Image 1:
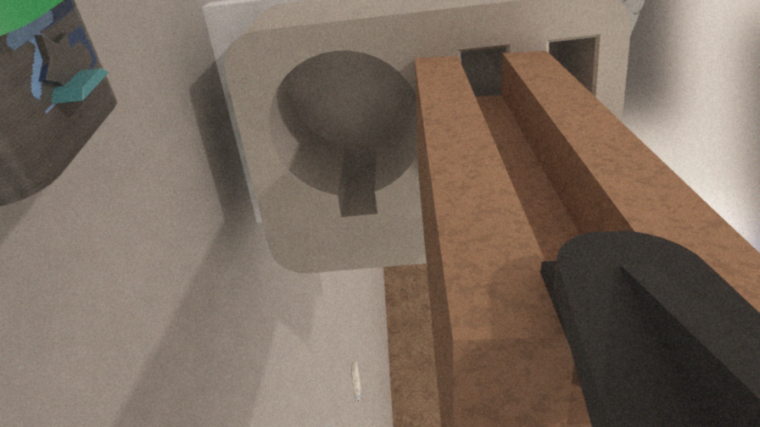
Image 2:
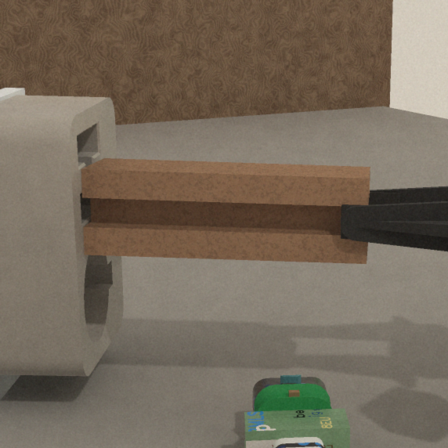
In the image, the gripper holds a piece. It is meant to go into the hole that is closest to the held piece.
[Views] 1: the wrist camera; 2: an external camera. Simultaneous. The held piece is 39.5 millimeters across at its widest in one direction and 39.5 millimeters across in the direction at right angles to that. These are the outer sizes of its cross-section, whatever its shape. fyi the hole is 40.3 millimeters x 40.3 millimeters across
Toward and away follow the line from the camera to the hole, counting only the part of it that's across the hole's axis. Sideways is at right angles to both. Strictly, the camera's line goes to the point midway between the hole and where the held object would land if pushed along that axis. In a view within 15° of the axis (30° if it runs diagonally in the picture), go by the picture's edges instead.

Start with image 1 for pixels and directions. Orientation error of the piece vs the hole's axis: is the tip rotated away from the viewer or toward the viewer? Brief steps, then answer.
If it were straight, the piece would be seen about 22° from end-on
It's seen about 20° from end-on
Its tail end leans 22 - 20 = 2° toward the viewer, so its tip points away from the viewer
Answer: away
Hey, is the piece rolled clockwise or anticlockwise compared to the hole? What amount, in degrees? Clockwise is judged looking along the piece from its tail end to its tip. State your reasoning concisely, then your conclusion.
Across its tip, its midline runs from (416, 120) to (541, 113)
Matched to the hole, that would run from (416, 123) to (541, 110)
So it's rolled about 3° clockwise
Answer: 3° clockwise
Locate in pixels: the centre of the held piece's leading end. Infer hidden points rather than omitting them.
(478, 117)
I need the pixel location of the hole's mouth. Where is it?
(527, 109)
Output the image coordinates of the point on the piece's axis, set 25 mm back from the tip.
(490, 145)
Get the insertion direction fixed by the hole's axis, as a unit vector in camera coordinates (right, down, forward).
[0.01, -0.50, 0.87]
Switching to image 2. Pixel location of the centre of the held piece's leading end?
(94, 205)
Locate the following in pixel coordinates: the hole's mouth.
(90, 173)
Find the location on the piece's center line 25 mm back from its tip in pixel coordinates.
(147, 206)
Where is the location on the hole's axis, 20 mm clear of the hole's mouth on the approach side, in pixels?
(133, 174)
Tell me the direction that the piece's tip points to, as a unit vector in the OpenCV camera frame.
[-1.00, -0.03, 0.00]
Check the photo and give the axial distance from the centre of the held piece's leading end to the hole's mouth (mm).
0.9
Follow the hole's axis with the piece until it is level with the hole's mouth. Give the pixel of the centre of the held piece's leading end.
(92, 205)
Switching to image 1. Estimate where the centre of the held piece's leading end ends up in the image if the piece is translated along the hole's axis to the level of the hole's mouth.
(478, 116)
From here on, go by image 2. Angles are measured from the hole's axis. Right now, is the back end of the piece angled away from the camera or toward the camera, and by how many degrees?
Toward the camera, 2 degrees
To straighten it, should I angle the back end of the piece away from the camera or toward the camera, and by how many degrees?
Away from the camera, 2 degrees
